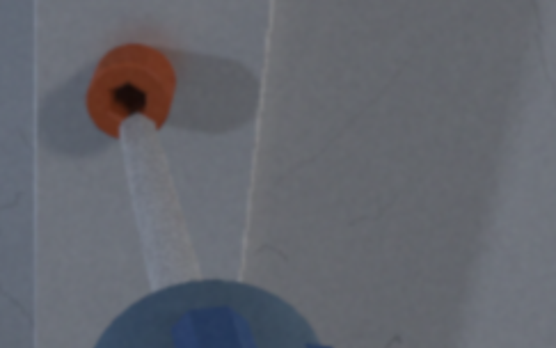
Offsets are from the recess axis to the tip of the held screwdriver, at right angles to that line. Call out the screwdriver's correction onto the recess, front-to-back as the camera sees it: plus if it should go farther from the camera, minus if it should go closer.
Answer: +0.8 mm
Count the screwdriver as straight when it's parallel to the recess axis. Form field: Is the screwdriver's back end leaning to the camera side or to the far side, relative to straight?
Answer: The back end leans 12° to the camera side.
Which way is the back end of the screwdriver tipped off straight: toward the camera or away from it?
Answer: The back end is tipped toward the camera.
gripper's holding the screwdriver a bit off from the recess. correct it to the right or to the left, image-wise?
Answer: to the left
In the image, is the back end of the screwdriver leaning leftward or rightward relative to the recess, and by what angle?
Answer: Rightward, 9°
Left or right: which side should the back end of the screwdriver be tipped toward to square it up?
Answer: Left
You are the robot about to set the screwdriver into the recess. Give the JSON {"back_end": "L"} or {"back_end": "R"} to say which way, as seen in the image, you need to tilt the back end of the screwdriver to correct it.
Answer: {"back_end": "L"}
